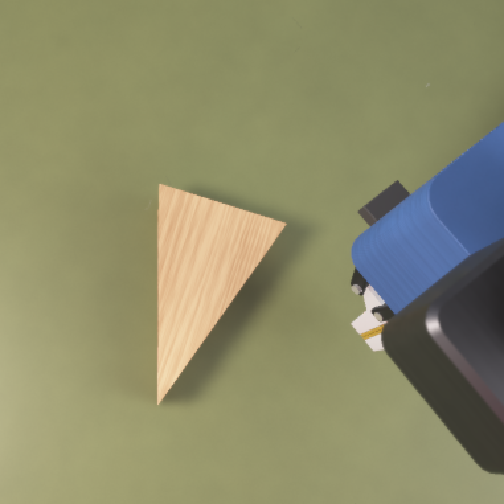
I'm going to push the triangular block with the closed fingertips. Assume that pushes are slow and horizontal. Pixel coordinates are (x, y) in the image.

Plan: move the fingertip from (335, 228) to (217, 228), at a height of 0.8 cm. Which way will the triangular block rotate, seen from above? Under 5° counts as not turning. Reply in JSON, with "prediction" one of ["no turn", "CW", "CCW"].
{"prediction": "CCW"}

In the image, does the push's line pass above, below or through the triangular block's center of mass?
Above it

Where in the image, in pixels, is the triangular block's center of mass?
(199, 273)

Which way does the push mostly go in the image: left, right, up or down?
left
